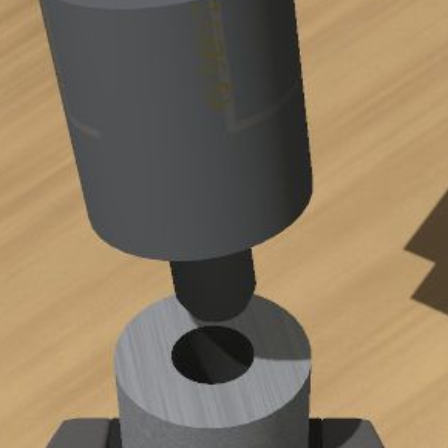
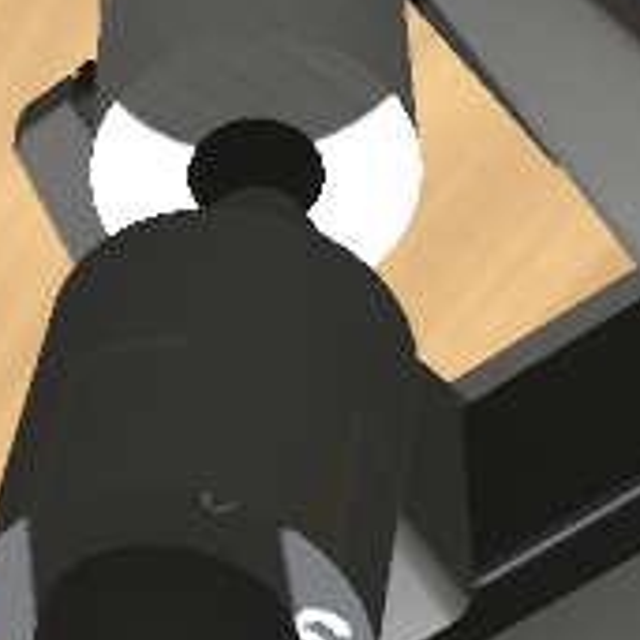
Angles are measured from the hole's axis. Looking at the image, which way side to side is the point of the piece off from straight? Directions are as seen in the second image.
Right
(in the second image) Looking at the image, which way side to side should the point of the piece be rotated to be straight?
Left
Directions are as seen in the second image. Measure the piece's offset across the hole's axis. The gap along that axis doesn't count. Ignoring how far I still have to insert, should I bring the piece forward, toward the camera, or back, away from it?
I should bring it back.
